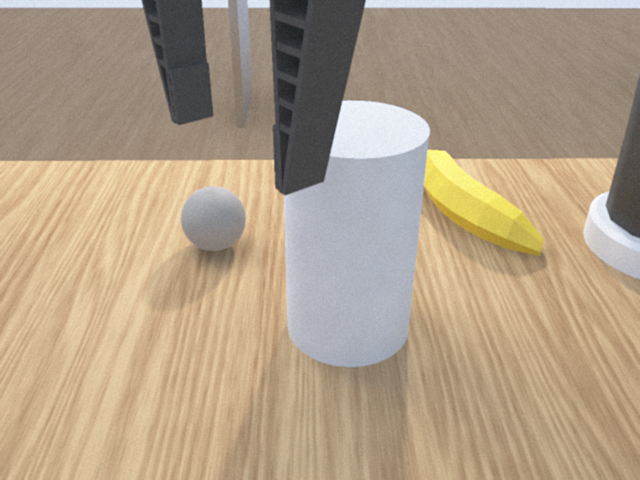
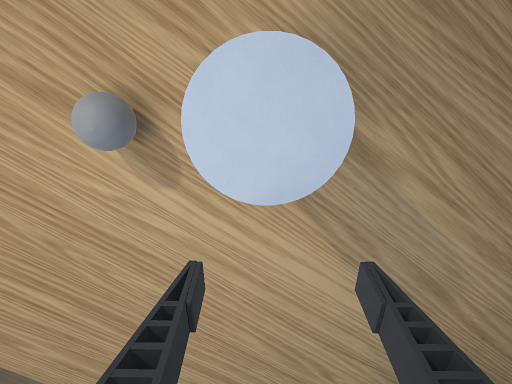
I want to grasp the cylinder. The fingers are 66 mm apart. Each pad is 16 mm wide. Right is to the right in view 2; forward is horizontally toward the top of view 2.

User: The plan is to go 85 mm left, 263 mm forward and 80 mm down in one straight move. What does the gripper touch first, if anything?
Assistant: The cylinder
